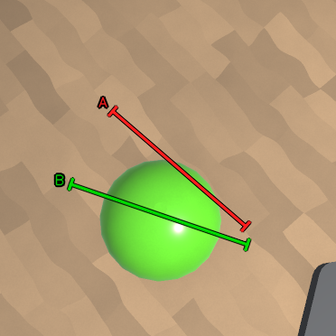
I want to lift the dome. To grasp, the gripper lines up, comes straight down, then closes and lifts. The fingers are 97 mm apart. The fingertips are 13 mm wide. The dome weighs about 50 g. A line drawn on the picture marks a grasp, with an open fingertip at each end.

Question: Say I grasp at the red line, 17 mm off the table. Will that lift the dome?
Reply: No
